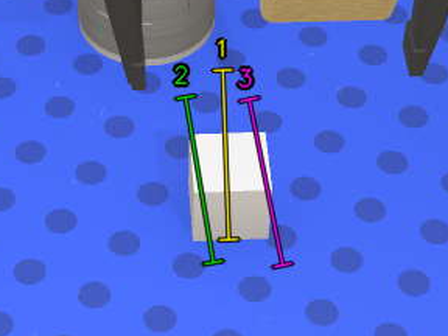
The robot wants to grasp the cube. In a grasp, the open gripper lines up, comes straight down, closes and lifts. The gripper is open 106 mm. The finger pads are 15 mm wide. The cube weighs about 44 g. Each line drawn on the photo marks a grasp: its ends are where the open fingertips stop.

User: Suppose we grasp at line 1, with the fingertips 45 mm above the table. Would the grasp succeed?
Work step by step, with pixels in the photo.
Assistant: Open fingertips: (222, 70) and (228, 239)
Way in: clear.
Between the pads: nothing. They close 8 mm short of it.
Answer: No
